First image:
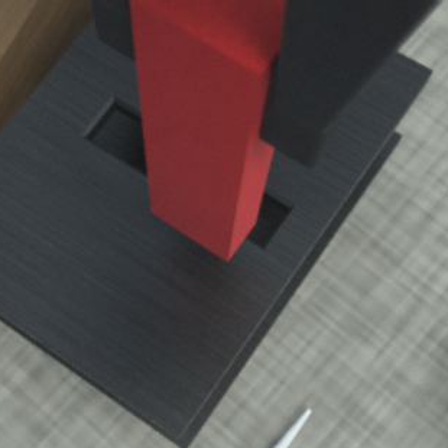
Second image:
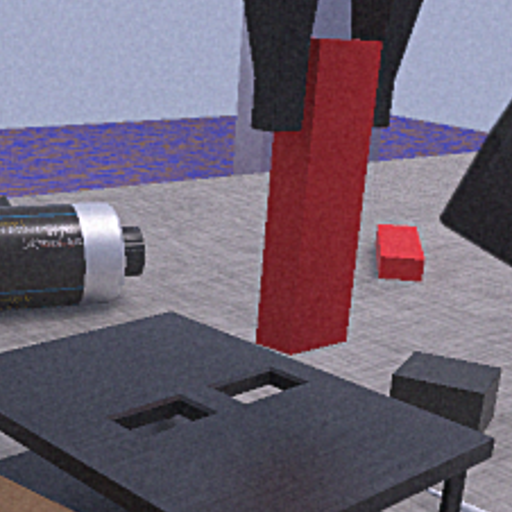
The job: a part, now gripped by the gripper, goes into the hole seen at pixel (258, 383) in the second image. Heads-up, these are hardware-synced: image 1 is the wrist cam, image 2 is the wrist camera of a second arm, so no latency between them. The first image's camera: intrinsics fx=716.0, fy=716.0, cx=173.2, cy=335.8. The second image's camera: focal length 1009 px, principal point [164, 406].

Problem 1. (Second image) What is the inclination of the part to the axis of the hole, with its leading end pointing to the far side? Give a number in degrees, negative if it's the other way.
-2.9
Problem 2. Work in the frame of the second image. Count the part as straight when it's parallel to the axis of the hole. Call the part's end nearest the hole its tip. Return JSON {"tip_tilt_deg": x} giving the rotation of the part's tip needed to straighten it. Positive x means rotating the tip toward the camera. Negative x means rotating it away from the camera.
{"tip_tilt_deg": -2.9}
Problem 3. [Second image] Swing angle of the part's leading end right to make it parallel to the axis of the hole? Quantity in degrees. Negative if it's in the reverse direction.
0.4
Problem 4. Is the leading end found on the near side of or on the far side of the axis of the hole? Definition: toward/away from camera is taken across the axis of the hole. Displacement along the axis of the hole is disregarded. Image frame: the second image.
Near side
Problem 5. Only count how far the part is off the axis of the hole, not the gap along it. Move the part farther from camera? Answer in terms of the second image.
Yes
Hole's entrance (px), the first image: [239, 202]
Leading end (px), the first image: [203, 218]
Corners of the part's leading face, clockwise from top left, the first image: [180, 175], [255, 223], [227, 262], [151, 212]
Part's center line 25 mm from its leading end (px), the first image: [206, 166]
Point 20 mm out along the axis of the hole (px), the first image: [241, 164]
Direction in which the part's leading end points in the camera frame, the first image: [0.01, 0.24, 0.97]
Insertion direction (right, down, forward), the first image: [0.06, 0.24, 0.97]
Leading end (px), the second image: [301, 342]
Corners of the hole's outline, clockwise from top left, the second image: [211, 385], [270, 367], [304, 381], [245, 401]
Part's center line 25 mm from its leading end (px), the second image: [311, 241]
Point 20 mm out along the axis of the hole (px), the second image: [264, 311]
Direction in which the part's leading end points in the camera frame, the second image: [-0.05, 0.93, 0.35]
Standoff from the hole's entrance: 16 mm
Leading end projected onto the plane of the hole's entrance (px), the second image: [295, 401]
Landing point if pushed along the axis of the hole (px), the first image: [204, 243]
